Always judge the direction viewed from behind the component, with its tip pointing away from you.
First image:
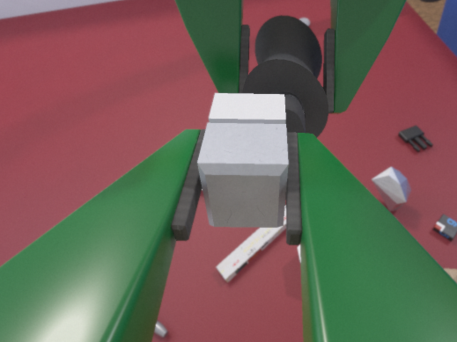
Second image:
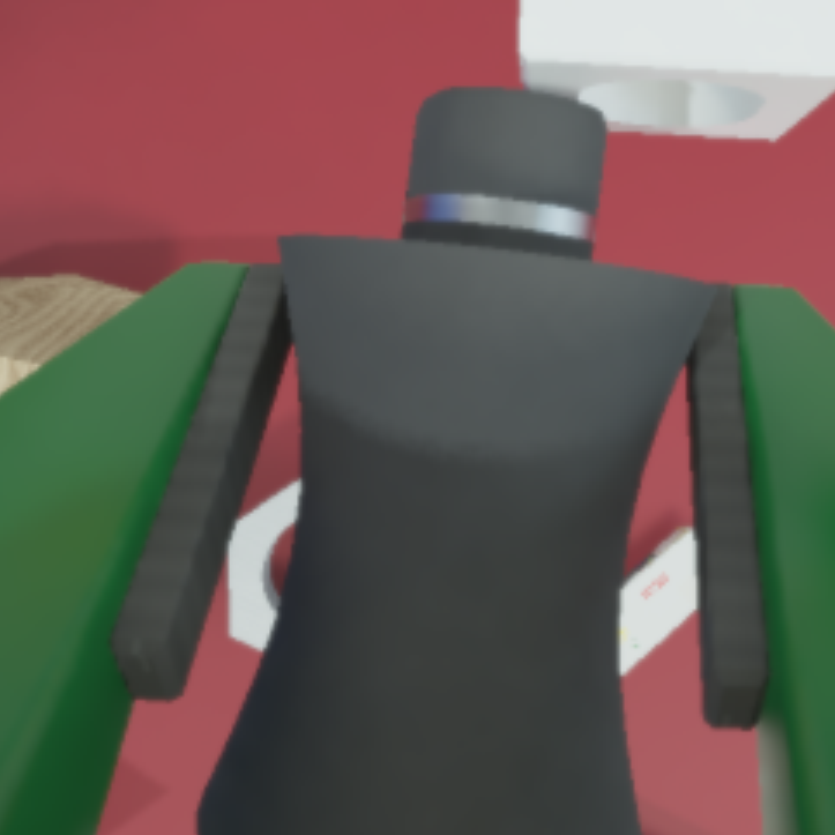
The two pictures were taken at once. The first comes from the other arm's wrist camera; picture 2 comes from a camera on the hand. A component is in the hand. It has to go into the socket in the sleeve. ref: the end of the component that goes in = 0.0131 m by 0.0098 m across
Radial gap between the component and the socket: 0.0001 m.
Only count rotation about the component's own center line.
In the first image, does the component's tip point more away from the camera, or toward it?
toward

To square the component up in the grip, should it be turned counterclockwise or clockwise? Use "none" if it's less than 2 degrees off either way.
counterclockwise

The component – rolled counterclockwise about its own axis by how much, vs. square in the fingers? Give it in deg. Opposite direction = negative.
-22
